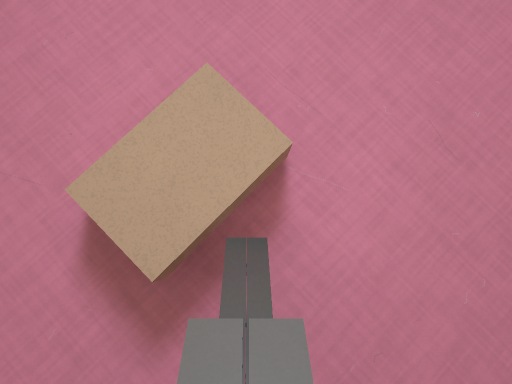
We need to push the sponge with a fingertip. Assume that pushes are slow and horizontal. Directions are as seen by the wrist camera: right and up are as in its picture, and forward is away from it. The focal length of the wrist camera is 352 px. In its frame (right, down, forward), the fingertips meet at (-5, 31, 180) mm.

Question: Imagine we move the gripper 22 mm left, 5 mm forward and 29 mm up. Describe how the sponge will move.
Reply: It slides along with almost no turn.

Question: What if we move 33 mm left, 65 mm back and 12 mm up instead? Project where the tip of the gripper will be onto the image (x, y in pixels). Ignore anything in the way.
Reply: (139, 250)

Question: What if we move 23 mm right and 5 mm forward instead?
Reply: (290, 251)

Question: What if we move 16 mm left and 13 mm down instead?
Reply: (215, 277)

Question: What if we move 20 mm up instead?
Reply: (246, 212)
